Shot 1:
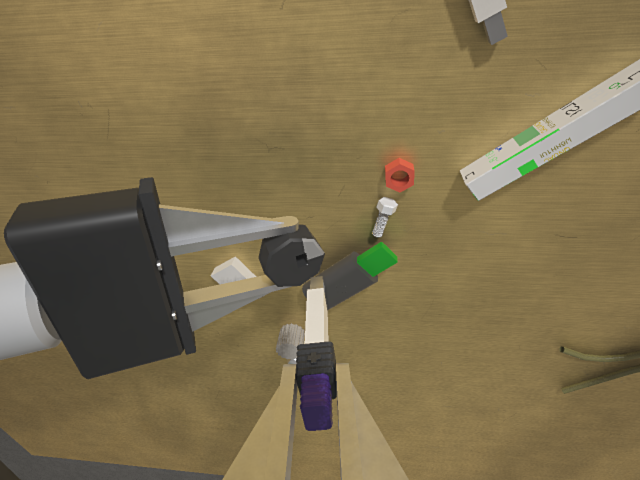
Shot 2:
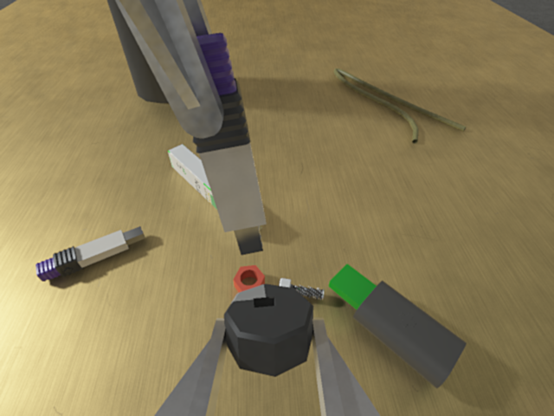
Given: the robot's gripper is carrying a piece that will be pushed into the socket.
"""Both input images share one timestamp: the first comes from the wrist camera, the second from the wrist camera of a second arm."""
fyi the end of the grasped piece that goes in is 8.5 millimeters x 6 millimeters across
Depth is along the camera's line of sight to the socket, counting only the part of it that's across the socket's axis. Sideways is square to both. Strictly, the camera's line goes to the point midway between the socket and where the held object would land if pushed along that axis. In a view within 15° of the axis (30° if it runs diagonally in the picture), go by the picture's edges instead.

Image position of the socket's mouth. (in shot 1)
(302, 260)

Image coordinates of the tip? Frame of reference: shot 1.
(317, 283)

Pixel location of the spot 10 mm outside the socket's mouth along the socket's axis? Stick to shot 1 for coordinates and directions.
(308, 271)

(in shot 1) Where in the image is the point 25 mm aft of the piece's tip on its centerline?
(317, 317)

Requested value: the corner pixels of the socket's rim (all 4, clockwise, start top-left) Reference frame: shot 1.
(295, 256), (306, 252), (308, 264), (297, 268)

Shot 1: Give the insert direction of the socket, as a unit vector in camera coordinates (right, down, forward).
[-0.35, -0.53, 0.77]

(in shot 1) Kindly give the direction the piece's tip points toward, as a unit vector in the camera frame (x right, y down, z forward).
[0.00, -0.47, 0.88]

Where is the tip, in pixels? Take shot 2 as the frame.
(251, 247)

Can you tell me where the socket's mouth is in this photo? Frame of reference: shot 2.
(264, 301)

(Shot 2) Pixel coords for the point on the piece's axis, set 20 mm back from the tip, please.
(241, 208)

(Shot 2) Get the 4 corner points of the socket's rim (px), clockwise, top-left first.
(253, 298), (274, 296), (276, 305), (254, 307)

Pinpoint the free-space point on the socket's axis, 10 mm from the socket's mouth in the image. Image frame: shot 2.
(263, 280)

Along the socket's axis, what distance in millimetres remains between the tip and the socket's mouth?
24.5 mm

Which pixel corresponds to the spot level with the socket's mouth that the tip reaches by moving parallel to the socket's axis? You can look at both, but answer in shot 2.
(254, 301)

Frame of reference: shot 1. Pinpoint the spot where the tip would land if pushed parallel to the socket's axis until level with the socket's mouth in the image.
(302, 254)

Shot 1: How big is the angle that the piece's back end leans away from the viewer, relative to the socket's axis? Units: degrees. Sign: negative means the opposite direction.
-13.7

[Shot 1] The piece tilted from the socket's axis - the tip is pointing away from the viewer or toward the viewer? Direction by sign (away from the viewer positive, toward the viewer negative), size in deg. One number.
13.7

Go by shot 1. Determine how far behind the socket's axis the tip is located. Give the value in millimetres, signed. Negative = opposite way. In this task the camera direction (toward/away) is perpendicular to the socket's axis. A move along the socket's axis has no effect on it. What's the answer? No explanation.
-3.8

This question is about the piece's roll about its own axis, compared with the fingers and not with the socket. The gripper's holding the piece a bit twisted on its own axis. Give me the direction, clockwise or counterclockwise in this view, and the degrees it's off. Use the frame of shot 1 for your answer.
Counterclockwise, 6.1°

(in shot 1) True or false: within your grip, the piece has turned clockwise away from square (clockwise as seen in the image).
False

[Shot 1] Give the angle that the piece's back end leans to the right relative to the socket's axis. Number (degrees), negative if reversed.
-16.8

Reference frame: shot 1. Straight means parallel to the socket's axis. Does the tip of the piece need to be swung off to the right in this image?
No.
